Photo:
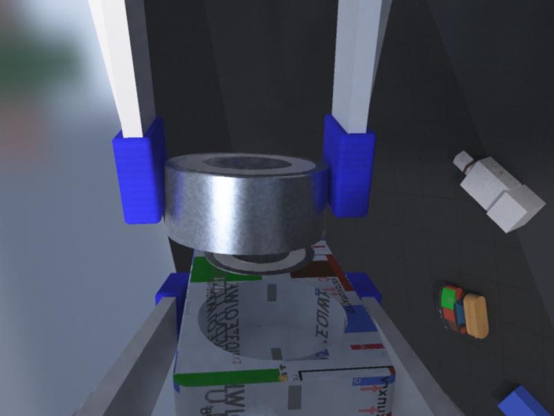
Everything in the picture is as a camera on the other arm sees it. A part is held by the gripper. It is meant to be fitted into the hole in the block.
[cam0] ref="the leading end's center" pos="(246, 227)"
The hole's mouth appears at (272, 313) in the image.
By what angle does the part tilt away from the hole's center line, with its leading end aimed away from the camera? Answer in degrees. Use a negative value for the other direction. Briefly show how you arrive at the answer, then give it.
Leading end at (246, 227)
10 mm back along its center line: (247, 188)
If it were straight, that would be at (246, 188)
The difference has a component of 0.5 px away from the camera
At about 1.04 px/mm, that's 0.5 / 1.04 = 0.5 mm
Its tail end leans asin(0.5 / 10) = 3° that way, so its leading end points toward the camera
Final answer: -3
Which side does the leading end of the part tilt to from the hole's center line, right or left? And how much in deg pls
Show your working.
Leading end at (246, 227)
10 mm back along its center line: (247, 188)
If it were straight, that would be at (246, 188)
The difference has a component of 0.8 px right
At about 4.06 px/mm, that's 0.8 / 4.06 = 0.2 mm
Its tail end leans asin(0.2 / 10) = 1° that way, so its leading end points left
Final answer: Left, 1°
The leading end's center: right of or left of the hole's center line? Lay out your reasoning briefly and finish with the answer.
Leading end at (246, 227), hole at (272, 313)
Gap along the axis ≈ 24.6 mm
Pushed straight in, it lands at (246, 313)
Its miss has a component of 25.9 px left
Scale that way ≈ 3.71 px/mm
Offset = 25.9 / 3.71 = 7.0 mm
Final answer: Left
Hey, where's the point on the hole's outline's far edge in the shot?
(270, 279)
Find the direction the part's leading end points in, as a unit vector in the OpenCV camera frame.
[-0.03, 0.97, 0.24]
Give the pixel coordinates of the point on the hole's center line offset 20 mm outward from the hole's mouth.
(273, 244)
